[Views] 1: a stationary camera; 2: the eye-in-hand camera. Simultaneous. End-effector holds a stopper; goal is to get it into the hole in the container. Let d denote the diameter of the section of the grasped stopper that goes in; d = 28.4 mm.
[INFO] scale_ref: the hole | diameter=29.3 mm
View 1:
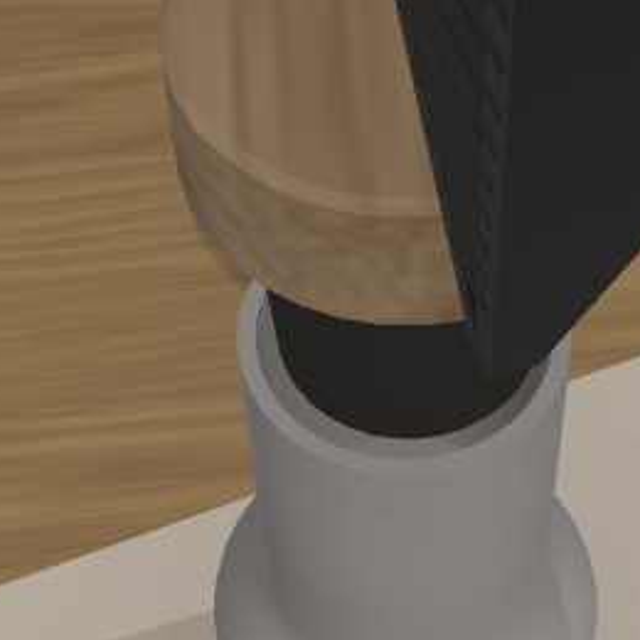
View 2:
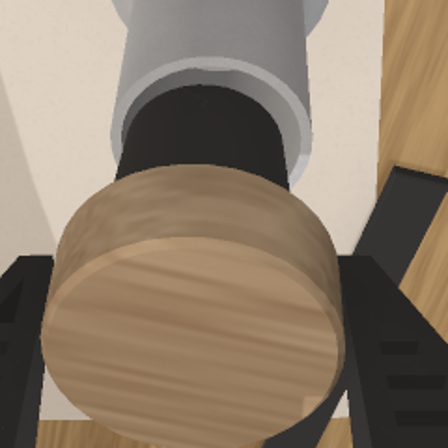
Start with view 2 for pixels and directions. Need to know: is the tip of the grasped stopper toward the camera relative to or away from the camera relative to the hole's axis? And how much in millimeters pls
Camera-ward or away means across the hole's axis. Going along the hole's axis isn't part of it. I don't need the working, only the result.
0 mm
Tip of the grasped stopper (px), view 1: (408, 327)
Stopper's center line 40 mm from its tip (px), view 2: (193, 331)
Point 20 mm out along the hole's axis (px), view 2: (206, 222)
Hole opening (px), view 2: (211, 142)

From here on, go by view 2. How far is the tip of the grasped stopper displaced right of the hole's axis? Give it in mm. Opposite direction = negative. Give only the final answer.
-1

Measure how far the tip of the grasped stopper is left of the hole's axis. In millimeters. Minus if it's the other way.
+1

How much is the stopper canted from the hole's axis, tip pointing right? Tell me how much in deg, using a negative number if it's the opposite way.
0
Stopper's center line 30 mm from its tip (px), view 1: (407, 128)
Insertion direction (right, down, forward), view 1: [0.01, 0.51, 0.86]
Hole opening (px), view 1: (404, 331)
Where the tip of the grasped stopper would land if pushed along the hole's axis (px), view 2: (204, 142)
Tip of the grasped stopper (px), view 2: (204, 150)
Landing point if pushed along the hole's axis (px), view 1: (408, 339)

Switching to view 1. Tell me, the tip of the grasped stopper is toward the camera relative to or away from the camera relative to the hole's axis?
Toward

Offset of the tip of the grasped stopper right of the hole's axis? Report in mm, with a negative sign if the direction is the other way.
0

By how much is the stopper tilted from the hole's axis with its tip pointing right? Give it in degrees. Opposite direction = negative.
0
